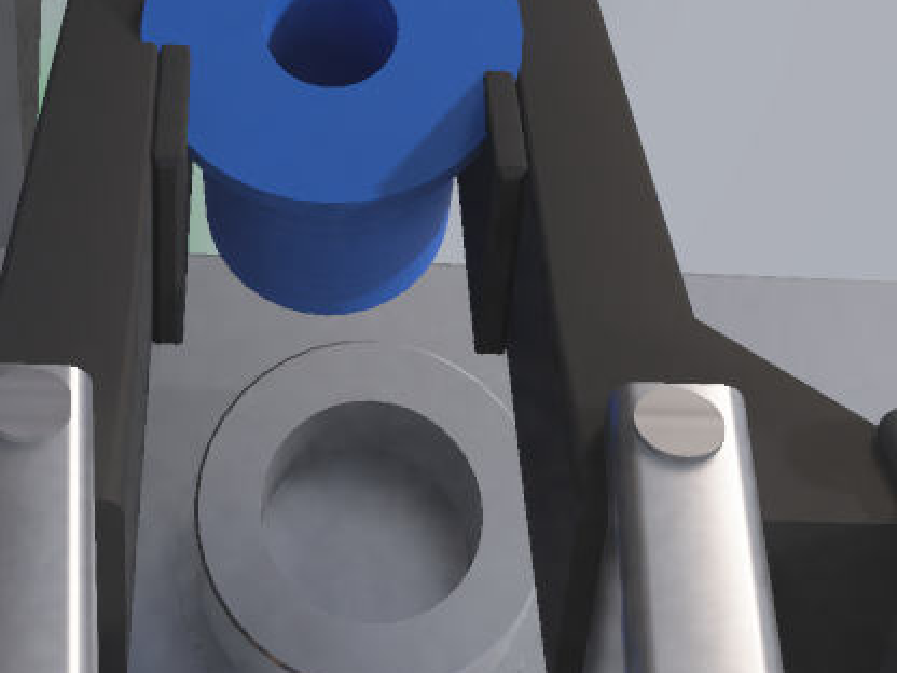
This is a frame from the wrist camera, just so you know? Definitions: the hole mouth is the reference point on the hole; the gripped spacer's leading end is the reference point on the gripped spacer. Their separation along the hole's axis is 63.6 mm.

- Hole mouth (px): (371, 509)
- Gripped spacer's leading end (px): (327, 199)
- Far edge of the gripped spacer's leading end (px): (345, 93)
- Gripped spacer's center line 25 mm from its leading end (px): (331, 34)
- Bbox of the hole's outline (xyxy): [260, 401, 482, 623]
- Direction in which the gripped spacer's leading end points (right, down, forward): [0.03, 0.56, 0.83]
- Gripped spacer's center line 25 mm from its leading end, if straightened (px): (344, 38)
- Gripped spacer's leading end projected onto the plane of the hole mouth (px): (298, 466)
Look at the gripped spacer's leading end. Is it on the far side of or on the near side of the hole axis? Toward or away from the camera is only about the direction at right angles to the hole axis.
Far side
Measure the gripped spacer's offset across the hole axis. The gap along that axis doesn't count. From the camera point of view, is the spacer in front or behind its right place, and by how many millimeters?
Behind, 2.8 mm
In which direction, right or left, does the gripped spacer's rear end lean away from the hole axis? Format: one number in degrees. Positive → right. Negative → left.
-2
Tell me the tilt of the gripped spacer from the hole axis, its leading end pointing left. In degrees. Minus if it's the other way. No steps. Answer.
-2
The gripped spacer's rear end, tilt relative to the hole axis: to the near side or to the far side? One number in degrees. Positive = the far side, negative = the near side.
0
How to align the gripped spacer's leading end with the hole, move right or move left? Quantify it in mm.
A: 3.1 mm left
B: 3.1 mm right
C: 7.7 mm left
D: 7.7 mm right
D
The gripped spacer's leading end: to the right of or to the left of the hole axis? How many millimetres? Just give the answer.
Left, 7.7 mm
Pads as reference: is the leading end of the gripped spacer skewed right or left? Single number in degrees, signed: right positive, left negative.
2
